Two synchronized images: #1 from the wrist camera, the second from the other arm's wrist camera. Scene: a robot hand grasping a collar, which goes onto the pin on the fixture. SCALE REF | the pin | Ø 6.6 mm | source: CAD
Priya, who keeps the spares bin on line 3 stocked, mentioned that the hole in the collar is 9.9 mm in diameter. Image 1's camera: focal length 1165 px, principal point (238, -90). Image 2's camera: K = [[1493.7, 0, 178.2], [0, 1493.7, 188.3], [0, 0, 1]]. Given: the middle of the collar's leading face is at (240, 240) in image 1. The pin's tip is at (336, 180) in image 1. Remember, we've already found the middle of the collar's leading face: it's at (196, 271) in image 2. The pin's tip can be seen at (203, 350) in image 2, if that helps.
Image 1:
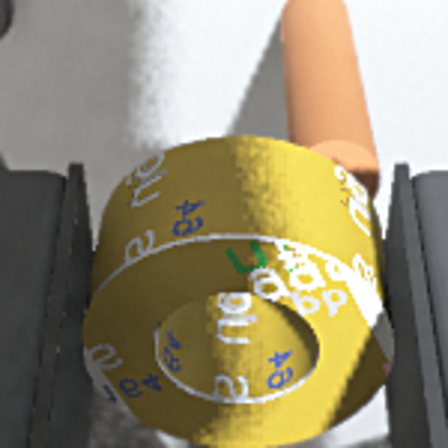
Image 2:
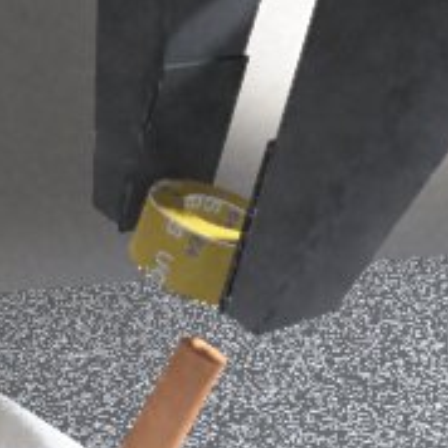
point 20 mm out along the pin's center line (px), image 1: (362, 376)
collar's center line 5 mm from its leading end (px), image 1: (238, 300)
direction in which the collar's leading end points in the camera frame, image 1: [0.03, -0.51, 0.86]
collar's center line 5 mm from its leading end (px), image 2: (209, 238)
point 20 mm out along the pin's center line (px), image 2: (276, 216)
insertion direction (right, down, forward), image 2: [-0.46, 0.86, 0.20]
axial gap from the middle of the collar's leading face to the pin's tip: 7.7 mm
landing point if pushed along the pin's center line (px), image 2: (170, 321)
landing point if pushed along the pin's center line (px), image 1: (241, 176)

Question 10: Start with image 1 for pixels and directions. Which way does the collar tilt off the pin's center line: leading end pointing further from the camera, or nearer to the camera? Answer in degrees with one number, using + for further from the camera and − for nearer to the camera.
-11

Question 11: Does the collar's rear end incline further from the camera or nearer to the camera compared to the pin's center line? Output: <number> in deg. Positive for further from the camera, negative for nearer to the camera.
11

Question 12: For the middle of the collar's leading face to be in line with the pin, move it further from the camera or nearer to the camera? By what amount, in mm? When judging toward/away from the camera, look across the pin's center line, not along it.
further, 0.8 mm

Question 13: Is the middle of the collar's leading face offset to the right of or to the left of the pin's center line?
left

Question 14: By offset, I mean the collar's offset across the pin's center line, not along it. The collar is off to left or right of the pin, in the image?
Left
